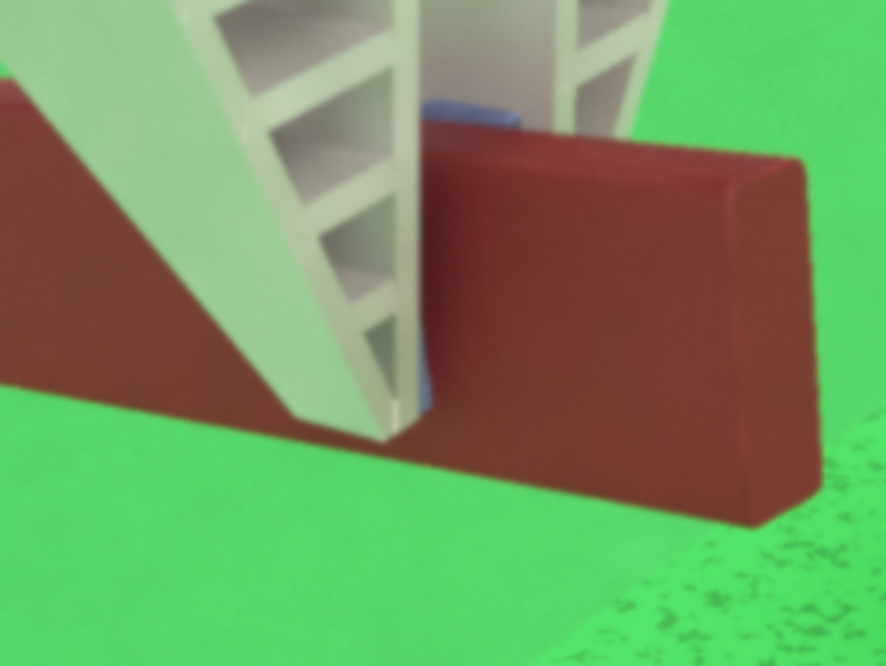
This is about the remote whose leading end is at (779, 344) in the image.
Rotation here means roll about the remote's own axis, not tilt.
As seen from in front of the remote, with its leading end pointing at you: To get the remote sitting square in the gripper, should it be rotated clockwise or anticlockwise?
anticlockwise
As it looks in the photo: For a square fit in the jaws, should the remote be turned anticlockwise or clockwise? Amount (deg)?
anticlockwise, 8.9°
